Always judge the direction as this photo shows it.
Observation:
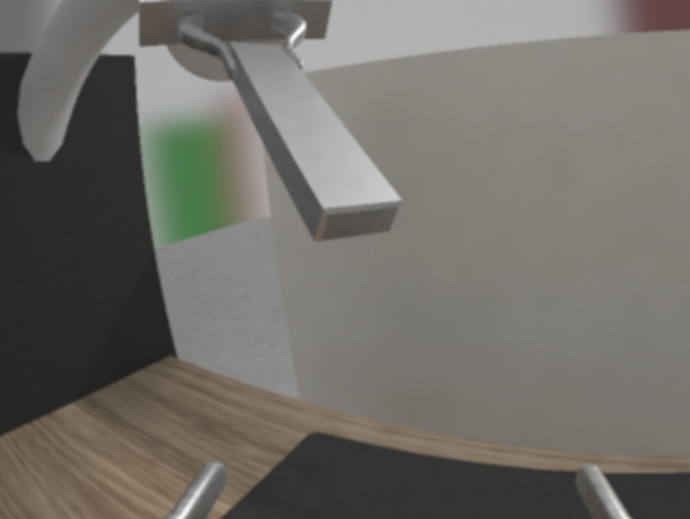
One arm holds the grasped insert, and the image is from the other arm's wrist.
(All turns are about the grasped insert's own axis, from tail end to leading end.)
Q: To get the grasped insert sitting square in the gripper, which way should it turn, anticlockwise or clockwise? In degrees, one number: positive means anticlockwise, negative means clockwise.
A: 5
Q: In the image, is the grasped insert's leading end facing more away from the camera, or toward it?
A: Toward
